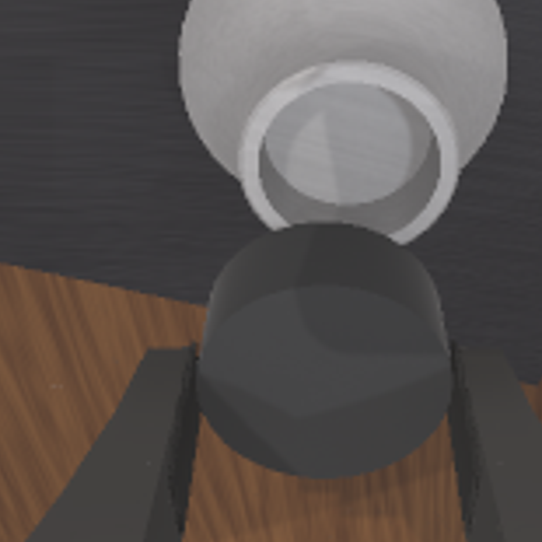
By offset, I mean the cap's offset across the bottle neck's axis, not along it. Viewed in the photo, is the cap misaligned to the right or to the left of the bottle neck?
Left
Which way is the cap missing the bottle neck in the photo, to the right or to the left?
It's missing it to the left.
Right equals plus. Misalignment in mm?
-3.5 mm
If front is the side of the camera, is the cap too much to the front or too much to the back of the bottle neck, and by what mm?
Too much to the back, 21.4 mm.
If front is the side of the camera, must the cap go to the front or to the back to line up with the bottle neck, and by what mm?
To the front, 21.4 mm.
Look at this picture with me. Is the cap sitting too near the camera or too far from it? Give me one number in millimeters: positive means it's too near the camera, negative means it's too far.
-21.4 mm
